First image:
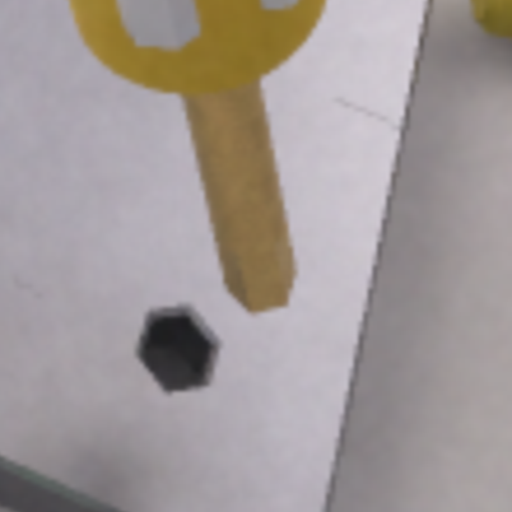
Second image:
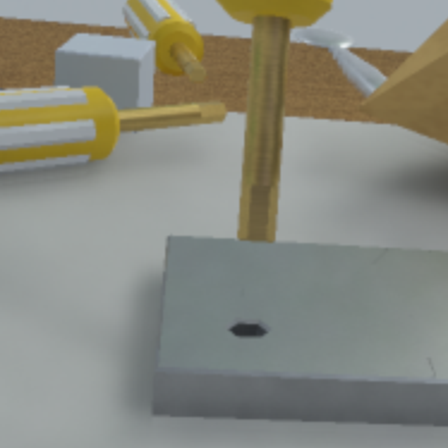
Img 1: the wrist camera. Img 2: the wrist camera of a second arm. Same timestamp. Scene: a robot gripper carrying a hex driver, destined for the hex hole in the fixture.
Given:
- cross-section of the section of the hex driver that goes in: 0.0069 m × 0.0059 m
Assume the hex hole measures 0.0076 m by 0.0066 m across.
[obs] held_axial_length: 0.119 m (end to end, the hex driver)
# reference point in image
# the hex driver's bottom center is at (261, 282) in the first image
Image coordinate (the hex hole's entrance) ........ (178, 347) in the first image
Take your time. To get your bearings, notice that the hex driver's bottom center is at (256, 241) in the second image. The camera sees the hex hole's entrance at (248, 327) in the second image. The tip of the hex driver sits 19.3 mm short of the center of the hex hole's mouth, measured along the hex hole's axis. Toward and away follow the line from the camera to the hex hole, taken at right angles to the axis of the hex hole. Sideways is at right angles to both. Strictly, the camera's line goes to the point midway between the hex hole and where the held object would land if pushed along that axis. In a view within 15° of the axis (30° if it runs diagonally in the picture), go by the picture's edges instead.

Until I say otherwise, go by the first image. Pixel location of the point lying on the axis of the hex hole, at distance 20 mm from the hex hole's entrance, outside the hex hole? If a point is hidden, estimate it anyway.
(221, 259)

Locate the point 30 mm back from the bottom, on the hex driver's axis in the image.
(219, 81)

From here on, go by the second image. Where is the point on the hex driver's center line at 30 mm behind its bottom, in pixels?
(268, 75)

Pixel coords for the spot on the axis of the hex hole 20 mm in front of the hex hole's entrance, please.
(256, 229)

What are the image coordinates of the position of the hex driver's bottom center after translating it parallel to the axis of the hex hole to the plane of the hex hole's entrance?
(248, 337)

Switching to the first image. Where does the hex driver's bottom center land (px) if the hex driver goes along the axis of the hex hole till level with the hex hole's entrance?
(217, 366)

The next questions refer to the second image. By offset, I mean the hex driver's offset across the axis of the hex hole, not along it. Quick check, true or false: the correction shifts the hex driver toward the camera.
False

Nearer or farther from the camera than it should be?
nearer

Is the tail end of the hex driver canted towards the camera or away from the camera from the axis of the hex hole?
away

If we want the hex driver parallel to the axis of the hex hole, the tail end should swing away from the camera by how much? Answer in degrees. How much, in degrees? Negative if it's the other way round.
-21

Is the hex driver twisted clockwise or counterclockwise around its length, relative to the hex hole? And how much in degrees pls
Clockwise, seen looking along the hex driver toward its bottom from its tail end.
clockwise, 2°

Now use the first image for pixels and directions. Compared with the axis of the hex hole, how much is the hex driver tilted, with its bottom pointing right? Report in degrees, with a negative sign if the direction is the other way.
21
